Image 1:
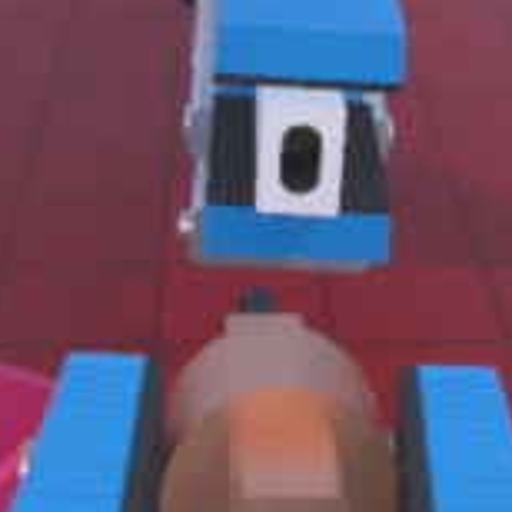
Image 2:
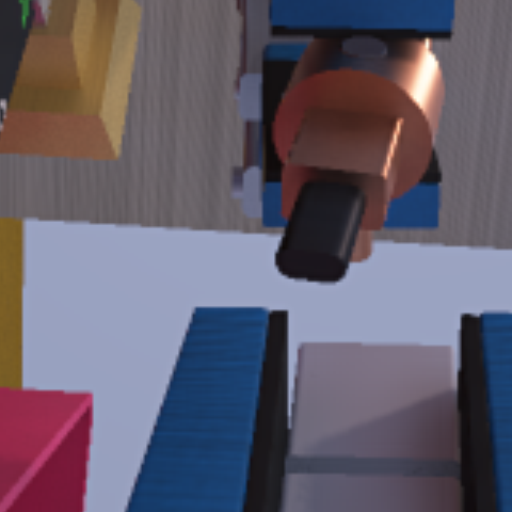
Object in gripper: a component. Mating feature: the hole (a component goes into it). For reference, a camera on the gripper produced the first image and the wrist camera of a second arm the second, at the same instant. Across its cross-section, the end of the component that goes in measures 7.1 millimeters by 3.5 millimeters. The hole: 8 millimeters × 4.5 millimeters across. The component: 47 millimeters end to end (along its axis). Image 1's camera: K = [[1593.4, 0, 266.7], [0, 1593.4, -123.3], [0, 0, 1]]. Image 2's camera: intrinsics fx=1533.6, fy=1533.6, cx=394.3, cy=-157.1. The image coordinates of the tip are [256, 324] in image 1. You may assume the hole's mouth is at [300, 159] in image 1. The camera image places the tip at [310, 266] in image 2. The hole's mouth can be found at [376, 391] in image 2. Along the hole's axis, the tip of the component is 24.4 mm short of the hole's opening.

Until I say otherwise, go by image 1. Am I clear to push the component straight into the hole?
No. Tilt the component's rear end 3° left and 7° farther from the camera, pivoting on its tip. Twist it 2° clockwise, as seen from its rear end. Shift the component 5 mm right and 6 mm closer to the camera. Then push it straight in.
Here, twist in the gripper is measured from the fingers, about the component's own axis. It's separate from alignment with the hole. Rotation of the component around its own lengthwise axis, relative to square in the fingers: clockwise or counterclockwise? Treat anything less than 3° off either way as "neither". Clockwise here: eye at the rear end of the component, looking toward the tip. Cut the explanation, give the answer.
neither
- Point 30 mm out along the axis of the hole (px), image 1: [310, 286]
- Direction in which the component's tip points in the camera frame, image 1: [-0.05, -0.08, 1.00]
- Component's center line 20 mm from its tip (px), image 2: [345, 158]
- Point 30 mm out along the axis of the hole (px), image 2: [383, 196]
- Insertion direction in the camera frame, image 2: [-0.01, 0.29, -0.96]
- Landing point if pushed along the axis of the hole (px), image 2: [290, 435]
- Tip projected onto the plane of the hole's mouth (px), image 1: [256, 216]
